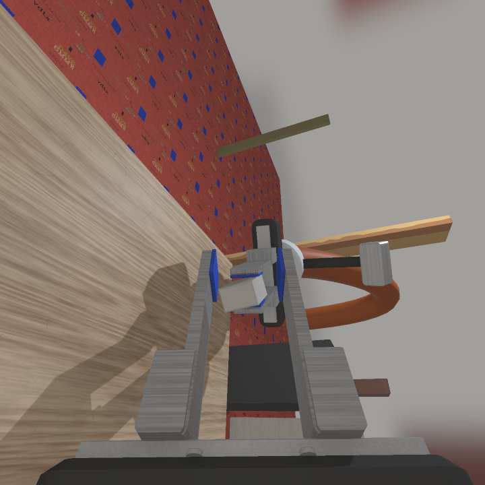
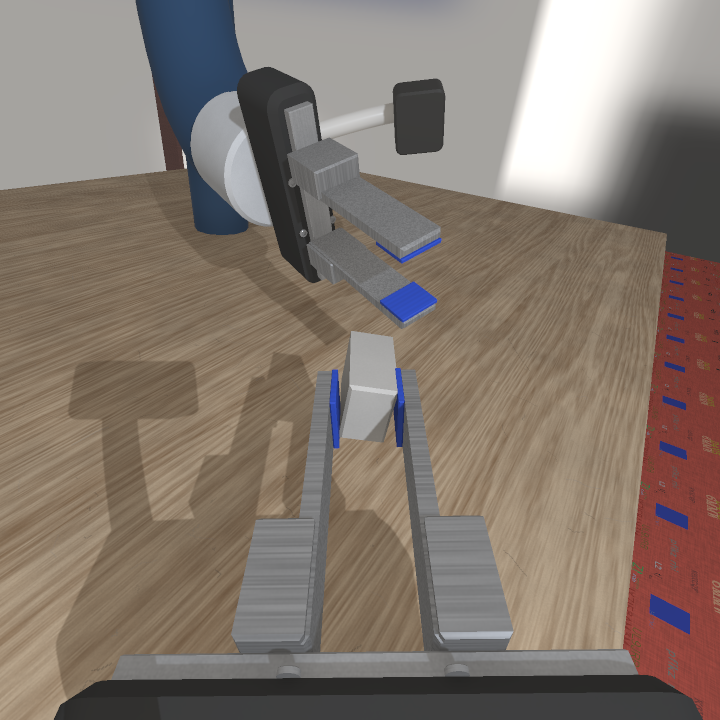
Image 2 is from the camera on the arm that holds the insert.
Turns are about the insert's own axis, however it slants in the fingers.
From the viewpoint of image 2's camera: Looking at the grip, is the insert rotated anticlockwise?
No
